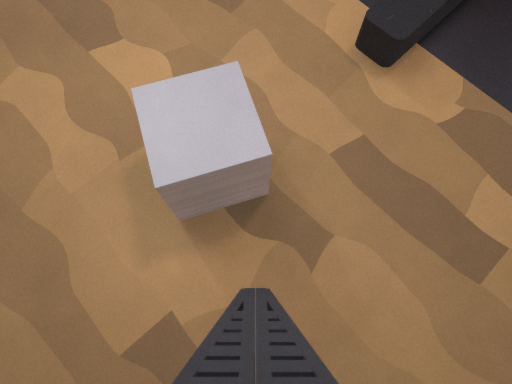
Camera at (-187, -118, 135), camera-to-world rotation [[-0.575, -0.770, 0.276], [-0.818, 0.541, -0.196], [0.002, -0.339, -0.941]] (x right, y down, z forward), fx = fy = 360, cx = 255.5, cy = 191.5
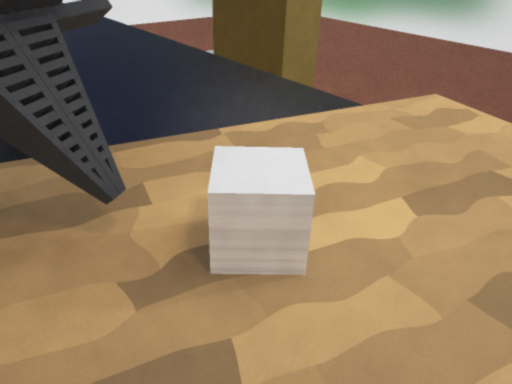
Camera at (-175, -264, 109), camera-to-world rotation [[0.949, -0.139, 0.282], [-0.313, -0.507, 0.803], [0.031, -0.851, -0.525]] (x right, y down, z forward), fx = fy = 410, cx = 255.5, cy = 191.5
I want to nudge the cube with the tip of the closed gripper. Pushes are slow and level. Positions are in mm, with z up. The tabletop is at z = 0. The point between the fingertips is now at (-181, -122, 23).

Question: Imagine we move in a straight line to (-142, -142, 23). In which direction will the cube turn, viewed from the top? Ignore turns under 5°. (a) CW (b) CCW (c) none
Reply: b
